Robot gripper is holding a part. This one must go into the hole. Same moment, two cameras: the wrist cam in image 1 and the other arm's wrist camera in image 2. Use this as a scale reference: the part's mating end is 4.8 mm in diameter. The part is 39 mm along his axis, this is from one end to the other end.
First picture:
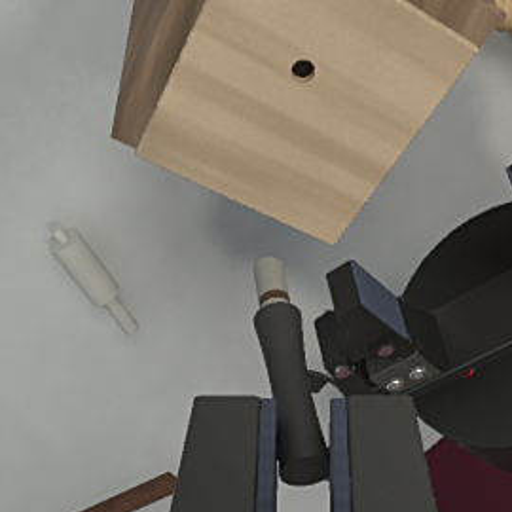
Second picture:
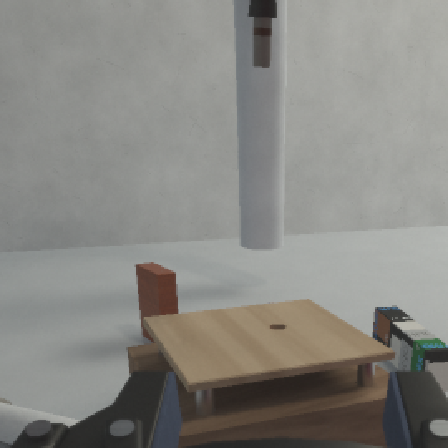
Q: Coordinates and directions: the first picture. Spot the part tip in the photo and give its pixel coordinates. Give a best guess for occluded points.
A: [267, 267]

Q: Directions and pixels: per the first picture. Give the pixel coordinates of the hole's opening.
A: [303, 71]

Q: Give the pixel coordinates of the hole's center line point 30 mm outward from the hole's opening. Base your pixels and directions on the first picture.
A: [310, 149]

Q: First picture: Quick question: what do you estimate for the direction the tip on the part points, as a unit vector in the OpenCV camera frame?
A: [-0.16, -0.83, 0.53]

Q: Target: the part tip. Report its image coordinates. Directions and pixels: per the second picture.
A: [261, 66]

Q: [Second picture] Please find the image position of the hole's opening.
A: [278, 326]

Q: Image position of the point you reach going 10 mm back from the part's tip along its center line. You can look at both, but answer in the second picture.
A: [262, 22]

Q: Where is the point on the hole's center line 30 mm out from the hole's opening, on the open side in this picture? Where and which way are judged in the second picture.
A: [279, 225]

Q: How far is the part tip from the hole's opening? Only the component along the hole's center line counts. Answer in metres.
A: 0.0694 m

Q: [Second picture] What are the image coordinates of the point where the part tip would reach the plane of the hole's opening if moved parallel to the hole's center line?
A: [262, 317]

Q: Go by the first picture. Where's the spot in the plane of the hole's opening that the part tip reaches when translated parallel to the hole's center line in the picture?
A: [259, 54]

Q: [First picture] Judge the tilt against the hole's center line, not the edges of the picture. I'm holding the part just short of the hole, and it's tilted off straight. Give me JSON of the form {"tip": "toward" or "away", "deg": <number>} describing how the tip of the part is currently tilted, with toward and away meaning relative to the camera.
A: {"tip": "toward", "deg": 5.4}

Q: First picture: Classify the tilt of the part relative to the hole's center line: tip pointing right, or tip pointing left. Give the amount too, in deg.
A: 5.9 degrees left

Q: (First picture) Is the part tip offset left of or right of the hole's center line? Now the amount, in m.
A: 0.0090 m left

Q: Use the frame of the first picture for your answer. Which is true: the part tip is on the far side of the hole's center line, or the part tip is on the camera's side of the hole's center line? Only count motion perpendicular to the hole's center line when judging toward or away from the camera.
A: Camera's side

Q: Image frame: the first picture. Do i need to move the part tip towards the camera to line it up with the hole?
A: No

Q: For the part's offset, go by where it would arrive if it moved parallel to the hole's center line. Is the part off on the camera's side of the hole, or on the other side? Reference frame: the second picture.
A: the other side
